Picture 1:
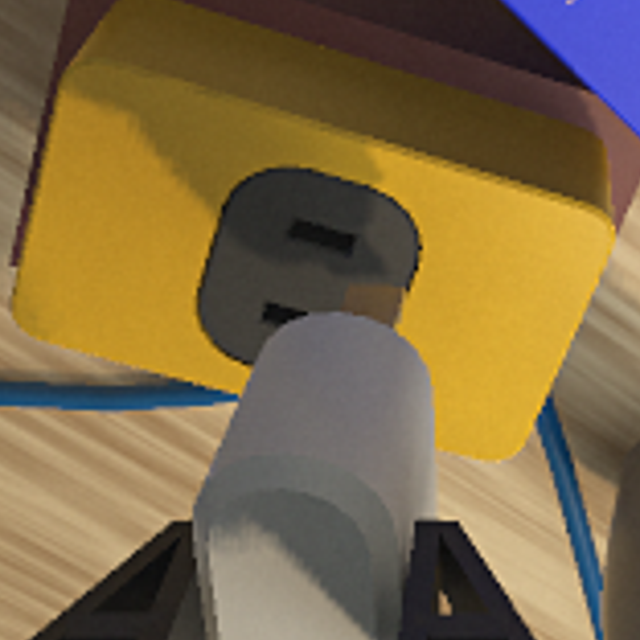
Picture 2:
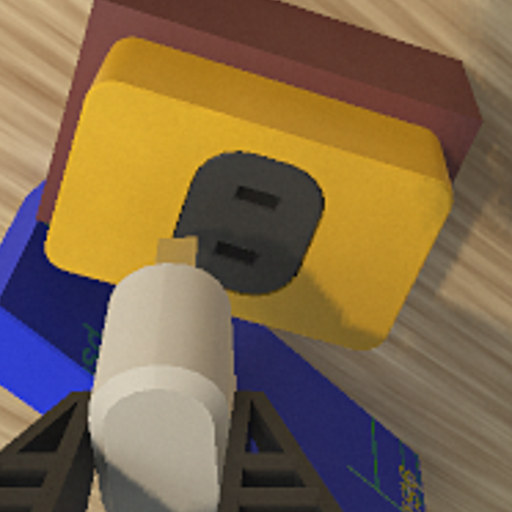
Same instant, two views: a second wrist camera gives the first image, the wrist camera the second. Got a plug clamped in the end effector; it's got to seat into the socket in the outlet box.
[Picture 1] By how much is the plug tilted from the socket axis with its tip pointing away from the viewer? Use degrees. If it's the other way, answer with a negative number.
0
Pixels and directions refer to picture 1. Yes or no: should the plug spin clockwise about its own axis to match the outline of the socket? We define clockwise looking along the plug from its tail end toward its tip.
Yes
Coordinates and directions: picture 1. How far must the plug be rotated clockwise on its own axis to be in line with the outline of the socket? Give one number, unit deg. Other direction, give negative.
20
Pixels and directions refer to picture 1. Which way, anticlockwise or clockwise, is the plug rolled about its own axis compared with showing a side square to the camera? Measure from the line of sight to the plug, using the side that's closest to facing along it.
Anticlockwise
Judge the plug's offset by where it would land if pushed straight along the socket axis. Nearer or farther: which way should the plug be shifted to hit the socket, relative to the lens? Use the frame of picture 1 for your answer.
Farther
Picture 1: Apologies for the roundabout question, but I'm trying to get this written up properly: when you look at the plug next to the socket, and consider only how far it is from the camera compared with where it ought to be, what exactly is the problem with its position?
It's too close to the camera
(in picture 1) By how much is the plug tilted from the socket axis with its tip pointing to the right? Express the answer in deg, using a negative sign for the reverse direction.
5
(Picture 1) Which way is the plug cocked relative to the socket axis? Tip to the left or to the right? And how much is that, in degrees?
5 deg right
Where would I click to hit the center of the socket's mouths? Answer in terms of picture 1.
[306, 279]
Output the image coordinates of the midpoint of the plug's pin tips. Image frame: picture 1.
[381, 336]
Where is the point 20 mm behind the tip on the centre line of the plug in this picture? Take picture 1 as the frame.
[343, 459]
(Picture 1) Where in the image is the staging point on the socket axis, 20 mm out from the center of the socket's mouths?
[277, 389]
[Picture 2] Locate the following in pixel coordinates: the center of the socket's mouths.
[246, 227]
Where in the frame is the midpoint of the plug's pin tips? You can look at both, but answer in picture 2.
[180, 270]
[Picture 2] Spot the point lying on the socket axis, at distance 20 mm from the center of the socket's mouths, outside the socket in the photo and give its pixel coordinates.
[237, 300]
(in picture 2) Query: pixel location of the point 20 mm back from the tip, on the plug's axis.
[172, 357]
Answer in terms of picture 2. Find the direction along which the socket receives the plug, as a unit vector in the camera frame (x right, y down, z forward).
[0.00, -0.43, 0.90]
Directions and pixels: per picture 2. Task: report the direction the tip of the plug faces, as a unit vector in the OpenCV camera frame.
[-0.08, -0.44, 0.89]
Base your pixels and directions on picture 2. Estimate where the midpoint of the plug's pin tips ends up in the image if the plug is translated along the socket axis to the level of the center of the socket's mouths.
[189, 229]
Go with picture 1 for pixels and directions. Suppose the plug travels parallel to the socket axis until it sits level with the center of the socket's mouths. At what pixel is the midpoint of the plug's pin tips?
[391, 275]
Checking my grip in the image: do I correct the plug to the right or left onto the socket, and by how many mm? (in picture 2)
Right, 9.9 mm
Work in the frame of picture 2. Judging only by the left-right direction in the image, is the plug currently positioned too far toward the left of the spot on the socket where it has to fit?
Yes
